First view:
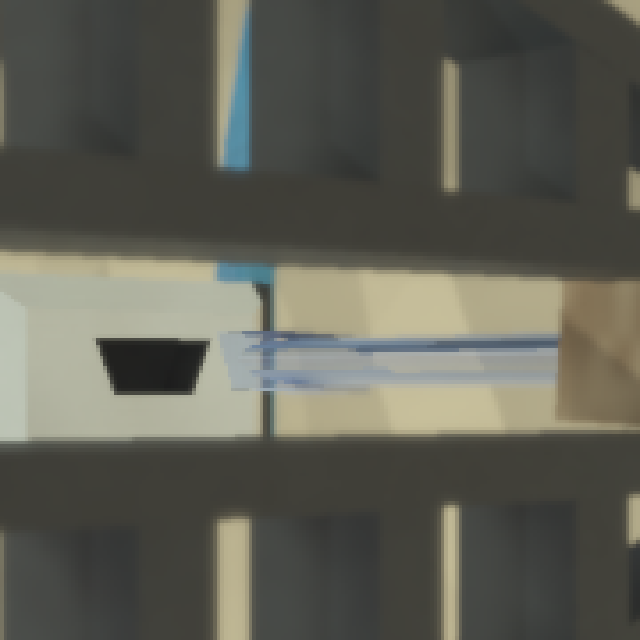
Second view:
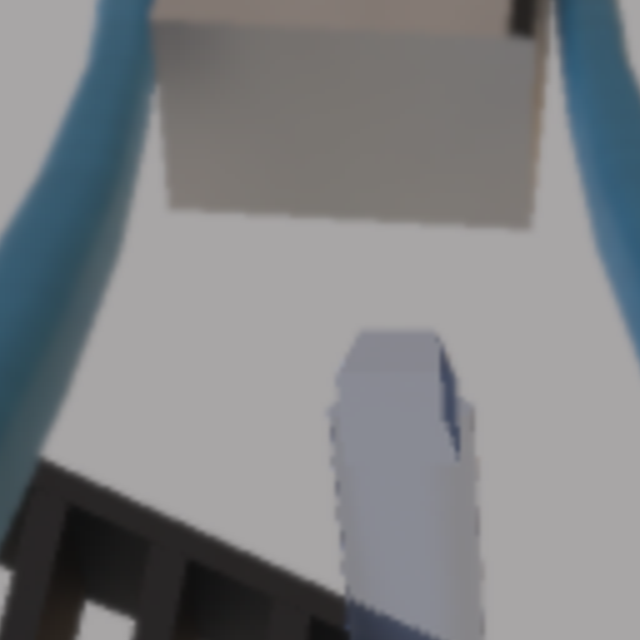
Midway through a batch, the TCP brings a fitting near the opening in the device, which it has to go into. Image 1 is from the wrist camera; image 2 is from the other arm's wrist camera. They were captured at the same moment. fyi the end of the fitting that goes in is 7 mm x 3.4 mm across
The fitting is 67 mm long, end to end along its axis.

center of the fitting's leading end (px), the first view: (268, 364)
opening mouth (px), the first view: (154, 366)
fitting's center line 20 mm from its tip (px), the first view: (443, 361)
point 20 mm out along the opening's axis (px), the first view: (297, 364)
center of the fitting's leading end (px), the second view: (396, 351)
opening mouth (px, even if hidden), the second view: (374, 173)
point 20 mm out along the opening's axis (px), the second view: (382, 414)
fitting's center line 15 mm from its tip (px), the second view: (408, 518)
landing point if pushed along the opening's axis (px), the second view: (391, 175)
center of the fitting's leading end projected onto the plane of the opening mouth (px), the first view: (168, 365)
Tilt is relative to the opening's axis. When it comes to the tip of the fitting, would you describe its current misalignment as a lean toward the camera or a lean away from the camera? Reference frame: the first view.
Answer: Toward
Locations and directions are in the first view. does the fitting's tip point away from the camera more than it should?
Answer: no
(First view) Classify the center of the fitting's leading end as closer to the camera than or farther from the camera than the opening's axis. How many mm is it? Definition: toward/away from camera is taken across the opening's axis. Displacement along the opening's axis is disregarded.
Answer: 0.9 mm farther
